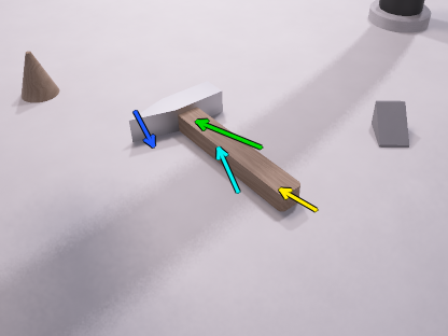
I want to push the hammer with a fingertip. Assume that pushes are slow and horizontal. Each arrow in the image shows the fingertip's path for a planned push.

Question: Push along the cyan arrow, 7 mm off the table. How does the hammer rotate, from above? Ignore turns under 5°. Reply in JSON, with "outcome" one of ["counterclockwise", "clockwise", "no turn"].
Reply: {"outcome": "counterclockwise"}
